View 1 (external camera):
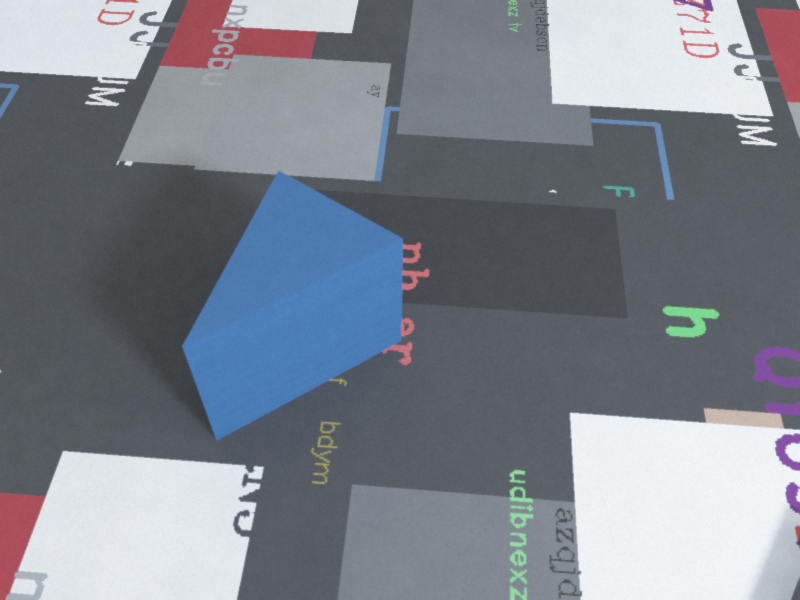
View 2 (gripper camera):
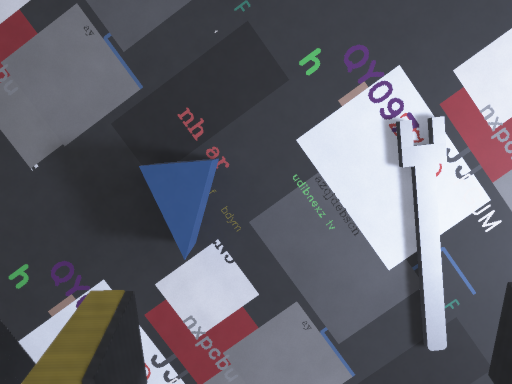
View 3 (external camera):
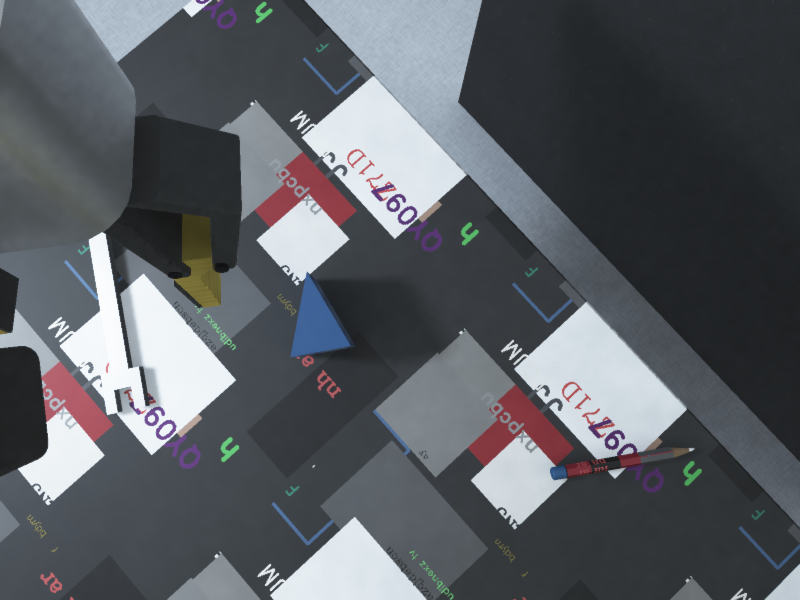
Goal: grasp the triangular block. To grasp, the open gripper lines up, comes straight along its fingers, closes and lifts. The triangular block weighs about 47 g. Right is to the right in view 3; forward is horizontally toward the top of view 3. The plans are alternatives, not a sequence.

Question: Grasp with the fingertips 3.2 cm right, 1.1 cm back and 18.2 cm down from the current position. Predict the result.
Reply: A finger hits the triangular block on the way in.

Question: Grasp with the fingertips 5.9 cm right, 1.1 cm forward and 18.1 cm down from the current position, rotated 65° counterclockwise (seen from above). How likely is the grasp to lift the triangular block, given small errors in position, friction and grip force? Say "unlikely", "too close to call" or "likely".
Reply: unlikely

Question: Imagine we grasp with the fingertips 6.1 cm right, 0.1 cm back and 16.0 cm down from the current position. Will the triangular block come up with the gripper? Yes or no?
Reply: No

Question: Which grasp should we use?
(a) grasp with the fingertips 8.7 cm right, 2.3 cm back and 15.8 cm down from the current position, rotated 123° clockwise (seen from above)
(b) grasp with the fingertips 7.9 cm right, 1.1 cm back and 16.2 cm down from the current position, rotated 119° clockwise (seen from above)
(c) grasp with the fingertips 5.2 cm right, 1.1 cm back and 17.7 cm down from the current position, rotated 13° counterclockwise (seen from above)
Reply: (c)

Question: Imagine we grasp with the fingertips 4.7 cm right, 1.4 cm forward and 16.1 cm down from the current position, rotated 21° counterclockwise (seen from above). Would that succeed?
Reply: No.

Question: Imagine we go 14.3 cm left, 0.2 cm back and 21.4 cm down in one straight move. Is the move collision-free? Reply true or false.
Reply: false

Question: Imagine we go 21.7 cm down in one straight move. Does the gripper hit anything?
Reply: Yes

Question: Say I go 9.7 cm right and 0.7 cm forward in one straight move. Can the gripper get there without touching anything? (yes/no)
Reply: yes

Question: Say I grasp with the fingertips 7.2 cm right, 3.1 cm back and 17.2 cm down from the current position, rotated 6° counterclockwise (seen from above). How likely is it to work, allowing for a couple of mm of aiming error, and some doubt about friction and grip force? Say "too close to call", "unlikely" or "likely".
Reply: too close to call
